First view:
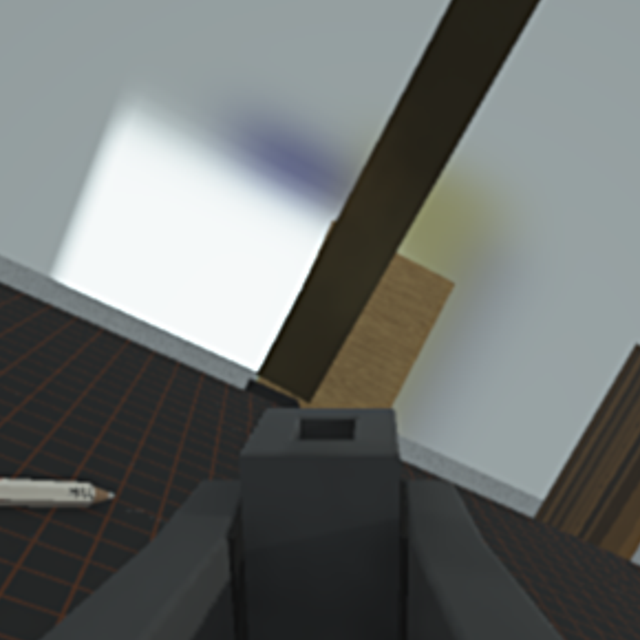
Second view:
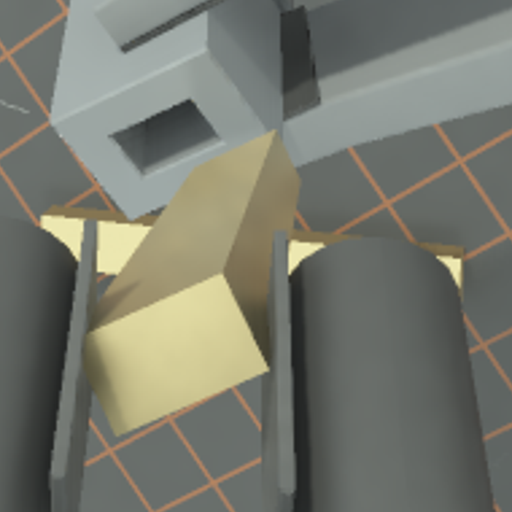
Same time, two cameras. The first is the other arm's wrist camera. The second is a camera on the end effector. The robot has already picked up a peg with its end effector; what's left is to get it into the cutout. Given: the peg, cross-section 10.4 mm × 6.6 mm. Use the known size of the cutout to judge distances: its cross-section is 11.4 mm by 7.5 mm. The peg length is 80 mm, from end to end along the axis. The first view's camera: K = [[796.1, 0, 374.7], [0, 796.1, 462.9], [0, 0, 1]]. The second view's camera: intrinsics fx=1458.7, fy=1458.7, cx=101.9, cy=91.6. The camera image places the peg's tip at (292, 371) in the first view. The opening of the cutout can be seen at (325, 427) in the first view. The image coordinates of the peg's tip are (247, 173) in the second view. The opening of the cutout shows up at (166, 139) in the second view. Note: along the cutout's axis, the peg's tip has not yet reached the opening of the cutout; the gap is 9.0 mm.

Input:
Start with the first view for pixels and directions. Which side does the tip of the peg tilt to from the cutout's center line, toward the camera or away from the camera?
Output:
away
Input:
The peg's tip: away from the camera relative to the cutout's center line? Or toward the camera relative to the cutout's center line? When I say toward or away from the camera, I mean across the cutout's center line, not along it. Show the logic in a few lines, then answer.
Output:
The first view: tip at (292, 371), cutout at (325, 427)
The second view: tip at (247, 173), cutout at (166, 139)
Let g be the gap along the axis, d the offset away from the first view's camera, and s the offset to the right in the first view
s ≈ -3.8 mm
In the first view it looks 6.3 mm out along the axis: 0.97 g + 0.25 d = 6.3
In the second view it looks 9.6 mm across the axis (right is positive): -0.77 d - 0.64 s = 9.6
Solving: g = 8.9 mm, d = -9.3 mm
So: toward
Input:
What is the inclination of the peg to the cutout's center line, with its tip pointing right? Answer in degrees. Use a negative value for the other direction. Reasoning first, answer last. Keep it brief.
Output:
Tip at (292, 371)
30 mm back along its center line: (429, 120)
If it were straight, that would be at (283, 79)
The difference has a component of 141.5 px right
At about 10.12 px/mm, that's 141.5 / 10.12 = 14.0 mm
Its rear end leans asin(14.0 / 30) = 28° that way, so its tip points left
So: -28
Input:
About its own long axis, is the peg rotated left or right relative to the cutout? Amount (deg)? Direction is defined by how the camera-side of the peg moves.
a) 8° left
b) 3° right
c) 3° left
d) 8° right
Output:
c
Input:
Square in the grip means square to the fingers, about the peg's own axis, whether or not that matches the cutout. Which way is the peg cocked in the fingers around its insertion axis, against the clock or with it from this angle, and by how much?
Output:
Against the clock, 29°
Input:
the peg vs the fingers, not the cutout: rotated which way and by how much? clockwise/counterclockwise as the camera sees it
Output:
counterclockwise, 29°
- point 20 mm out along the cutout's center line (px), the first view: (322, 266)
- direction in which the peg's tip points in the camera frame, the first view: [-0.49, 0.75, 0.45]
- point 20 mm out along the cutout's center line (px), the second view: (158, 252)
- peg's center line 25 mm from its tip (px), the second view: (232, 209)
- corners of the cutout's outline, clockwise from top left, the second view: (110, 136), (190, 99), (222, 142), (143, 178)
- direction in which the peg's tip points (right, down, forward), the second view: [0.16, -0.08, 0.98]
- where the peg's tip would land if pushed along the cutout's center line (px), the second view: (247, 125)
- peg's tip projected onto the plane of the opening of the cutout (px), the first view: (294, 448)
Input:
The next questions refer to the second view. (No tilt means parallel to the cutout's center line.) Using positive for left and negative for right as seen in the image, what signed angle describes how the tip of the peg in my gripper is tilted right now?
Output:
-5°
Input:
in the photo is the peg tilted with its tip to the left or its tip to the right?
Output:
right
